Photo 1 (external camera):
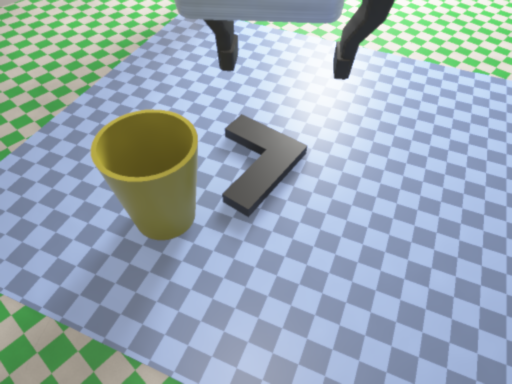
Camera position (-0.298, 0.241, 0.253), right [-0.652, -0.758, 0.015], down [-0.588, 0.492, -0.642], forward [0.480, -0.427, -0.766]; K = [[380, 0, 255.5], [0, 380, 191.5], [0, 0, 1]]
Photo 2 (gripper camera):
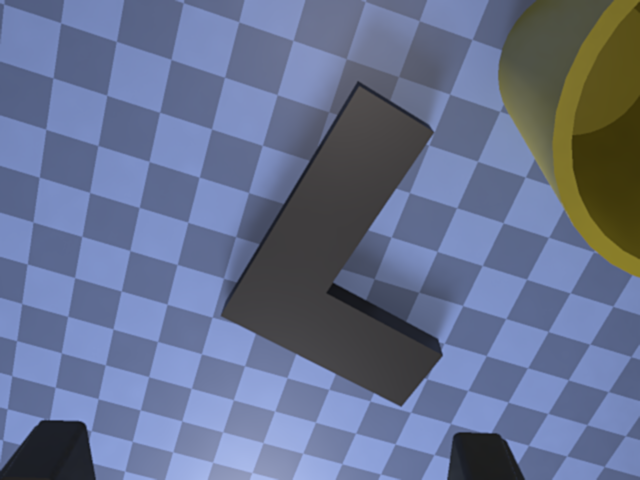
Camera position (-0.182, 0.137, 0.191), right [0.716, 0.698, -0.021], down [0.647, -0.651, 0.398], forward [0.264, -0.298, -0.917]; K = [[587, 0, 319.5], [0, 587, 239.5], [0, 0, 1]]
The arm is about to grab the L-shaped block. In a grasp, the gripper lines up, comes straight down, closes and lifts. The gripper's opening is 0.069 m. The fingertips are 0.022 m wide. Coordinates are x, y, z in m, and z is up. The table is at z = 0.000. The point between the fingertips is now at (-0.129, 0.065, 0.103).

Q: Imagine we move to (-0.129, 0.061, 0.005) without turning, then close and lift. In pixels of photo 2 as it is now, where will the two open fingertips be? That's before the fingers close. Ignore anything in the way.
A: (191, 263) and (386, 268)

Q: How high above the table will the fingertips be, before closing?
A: 0.005 m

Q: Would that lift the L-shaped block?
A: Yes

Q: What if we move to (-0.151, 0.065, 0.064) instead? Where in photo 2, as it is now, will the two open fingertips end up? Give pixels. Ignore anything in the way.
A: (80, 299) and (357, 307)
